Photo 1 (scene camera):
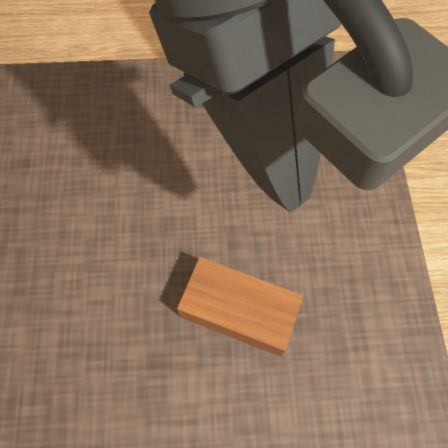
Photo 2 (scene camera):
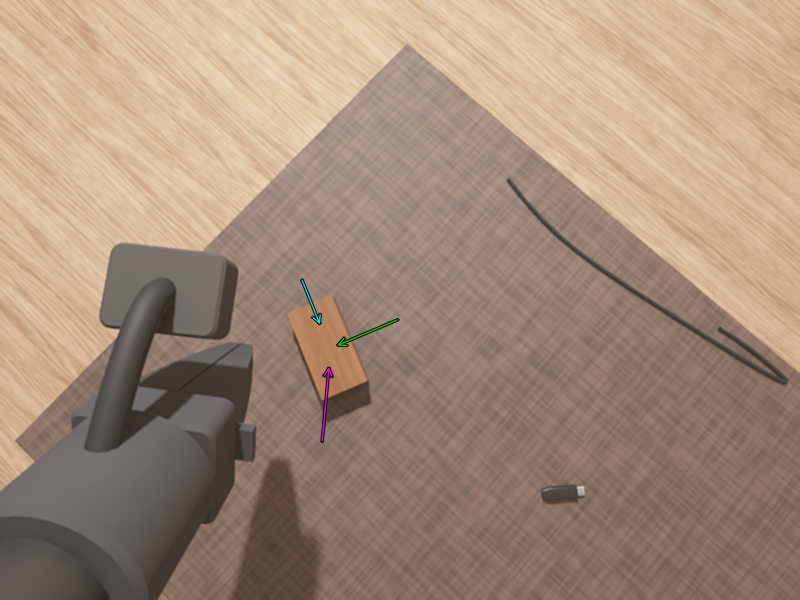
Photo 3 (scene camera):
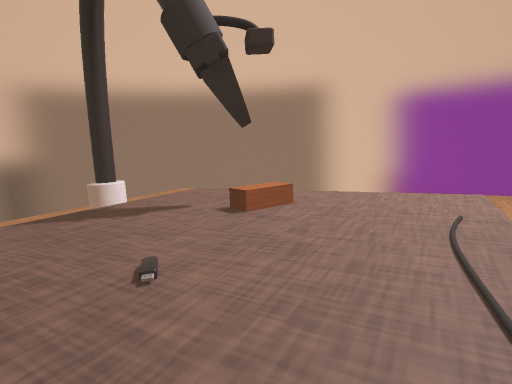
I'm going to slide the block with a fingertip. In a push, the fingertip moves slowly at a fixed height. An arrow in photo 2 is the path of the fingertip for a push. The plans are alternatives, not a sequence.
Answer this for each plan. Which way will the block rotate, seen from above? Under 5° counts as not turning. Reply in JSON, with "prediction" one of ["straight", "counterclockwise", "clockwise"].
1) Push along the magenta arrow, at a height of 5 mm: {"prediction": "straight"}
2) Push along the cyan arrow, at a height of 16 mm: {"prediction": "straight"}
